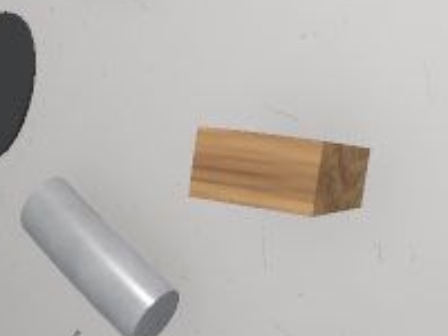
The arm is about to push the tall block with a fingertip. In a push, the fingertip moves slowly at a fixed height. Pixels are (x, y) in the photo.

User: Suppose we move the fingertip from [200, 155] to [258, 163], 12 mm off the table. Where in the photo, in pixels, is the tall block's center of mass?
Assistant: [284, 169]

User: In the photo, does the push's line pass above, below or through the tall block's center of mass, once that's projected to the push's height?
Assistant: Through it

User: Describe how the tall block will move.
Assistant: It slides along with almost no turn.
